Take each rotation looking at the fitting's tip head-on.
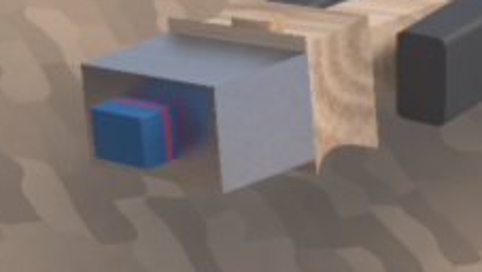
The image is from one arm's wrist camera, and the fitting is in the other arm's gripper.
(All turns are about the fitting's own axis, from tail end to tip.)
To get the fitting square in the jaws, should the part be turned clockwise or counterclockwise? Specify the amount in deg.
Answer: clockwise, 6°

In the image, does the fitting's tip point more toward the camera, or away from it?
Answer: toward

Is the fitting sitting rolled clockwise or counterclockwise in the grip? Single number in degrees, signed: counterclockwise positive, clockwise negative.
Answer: 6
